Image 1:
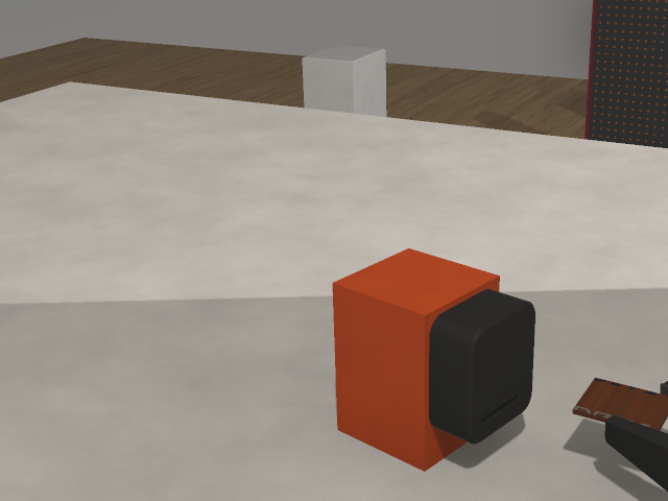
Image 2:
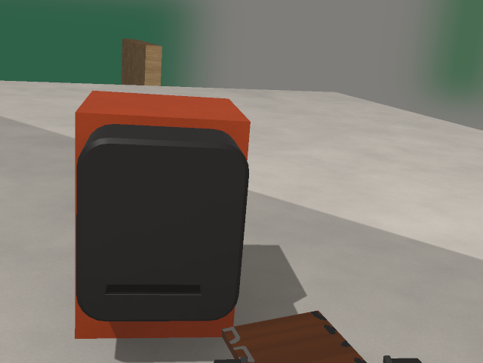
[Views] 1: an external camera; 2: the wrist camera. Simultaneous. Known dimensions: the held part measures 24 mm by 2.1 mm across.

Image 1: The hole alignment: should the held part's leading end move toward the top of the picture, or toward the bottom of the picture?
down
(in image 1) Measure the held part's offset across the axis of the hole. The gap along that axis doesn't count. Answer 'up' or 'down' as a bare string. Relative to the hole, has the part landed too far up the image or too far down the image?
up
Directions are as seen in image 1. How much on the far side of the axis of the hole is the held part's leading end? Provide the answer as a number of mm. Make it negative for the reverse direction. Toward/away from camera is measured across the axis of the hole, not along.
21
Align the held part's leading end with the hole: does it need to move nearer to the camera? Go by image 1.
yes
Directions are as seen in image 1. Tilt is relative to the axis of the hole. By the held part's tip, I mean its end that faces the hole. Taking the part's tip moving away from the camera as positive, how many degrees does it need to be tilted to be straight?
9°
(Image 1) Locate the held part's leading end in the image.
[583, 395]
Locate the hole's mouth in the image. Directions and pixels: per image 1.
[501, 408]
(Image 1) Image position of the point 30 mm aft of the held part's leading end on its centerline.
[661, 415]
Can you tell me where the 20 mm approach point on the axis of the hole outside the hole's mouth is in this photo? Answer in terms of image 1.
[545, 426]
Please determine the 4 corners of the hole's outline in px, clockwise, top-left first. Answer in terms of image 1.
[482, 418], [519, 393], [519, 399], [482, 424]
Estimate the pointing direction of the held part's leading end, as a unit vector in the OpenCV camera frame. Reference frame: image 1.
[-0.84, -0.18, 0.51]
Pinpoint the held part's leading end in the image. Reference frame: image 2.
[271, 322]
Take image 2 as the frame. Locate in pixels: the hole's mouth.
[154, 289]
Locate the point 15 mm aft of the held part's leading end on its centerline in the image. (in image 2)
[297, 358]
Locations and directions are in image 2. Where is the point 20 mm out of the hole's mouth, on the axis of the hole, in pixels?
[154, 330]
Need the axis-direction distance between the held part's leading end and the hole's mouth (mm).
20 mm
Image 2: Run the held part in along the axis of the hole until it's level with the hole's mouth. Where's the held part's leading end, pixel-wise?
[256, 284]
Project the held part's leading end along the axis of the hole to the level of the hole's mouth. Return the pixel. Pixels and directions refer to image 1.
[539, 378]
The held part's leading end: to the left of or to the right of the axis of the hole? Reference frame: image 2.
right
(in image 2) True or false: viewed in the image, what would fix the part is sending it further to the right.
False
